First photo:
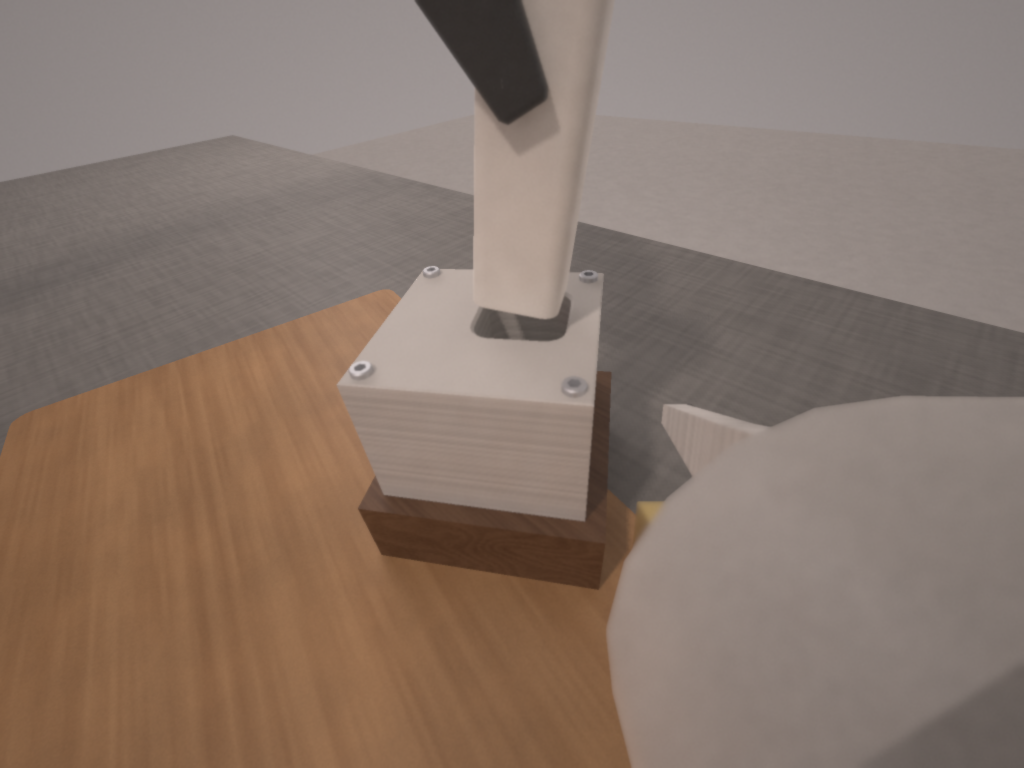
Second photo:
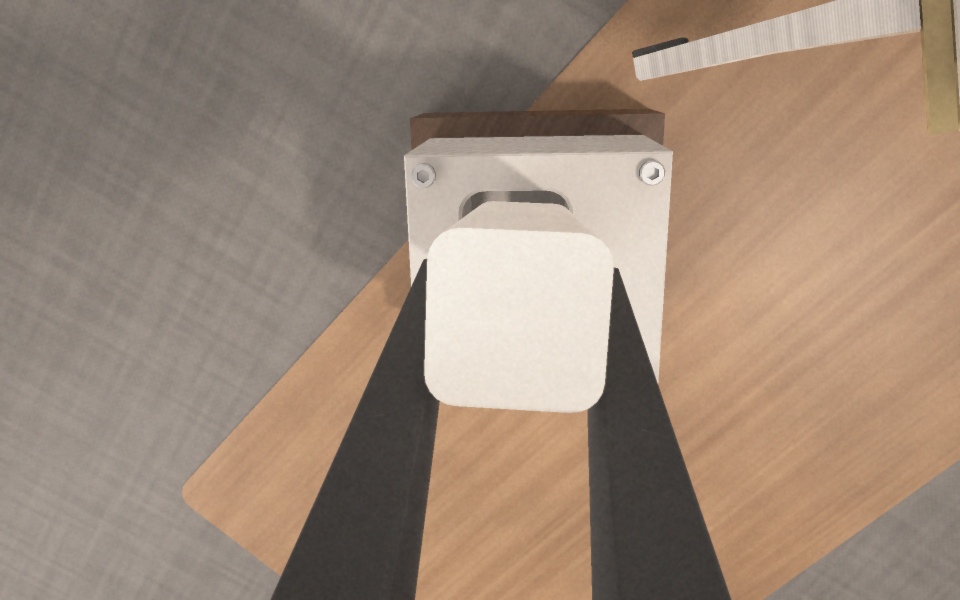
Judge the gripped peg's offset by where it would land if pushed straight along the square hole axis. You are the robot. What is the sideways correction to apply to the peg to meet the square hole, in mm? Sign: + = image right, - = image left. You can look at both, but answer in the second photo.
-1.8 mm
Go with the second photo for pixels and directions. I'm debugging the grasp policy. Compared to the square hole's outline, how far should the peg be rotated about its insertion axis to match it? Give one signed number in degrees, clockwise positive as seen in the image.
-3°
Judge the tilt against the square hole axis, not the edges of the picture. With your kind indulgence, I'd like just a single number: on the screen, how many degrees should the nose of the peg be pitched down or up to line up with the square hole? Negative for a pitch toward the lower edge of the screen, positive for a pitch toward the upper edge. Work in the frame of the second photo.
+8°
